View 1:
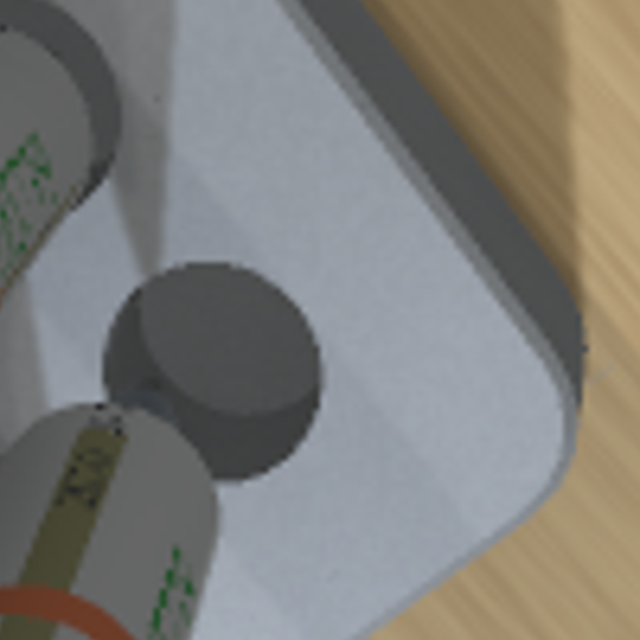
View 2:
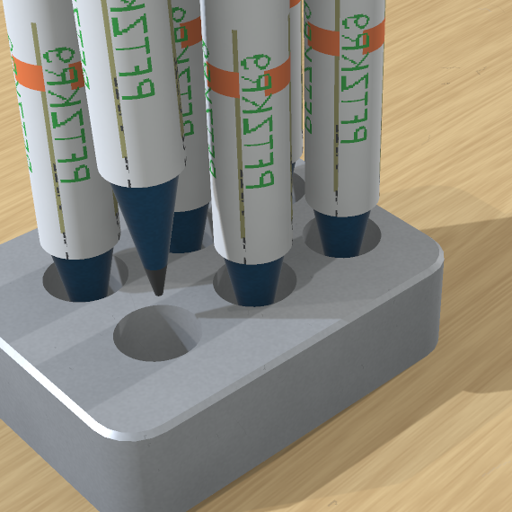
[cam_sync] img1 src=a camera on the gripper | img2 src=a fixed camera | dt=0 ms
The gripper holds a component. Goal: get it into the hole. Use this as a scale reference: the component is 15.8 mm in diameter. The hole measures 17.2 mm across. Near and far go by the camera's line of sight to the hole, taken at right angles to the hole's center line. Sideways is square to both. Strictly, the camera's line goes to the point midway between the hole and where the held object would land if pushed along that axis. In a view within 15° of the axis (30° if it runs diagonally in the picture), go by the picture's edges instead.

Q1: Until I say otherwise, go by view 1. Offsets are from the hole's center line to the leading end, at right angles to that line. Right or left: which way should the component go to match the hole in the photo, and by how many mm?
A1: Right, 3.6 mm
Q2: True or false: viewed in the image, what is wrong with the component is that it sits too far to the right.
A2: False
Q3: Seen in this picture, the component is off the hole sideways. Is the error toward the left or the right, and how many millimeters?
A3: Toward the left, 3.6 mm
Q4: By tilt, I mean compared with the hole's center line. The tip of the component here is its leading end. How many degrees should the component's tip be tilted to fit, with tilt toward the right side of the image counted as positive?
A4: 2.1°
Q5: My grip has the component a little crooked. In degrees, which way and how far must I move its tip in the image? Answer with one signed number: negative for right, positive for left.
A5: -2.1°
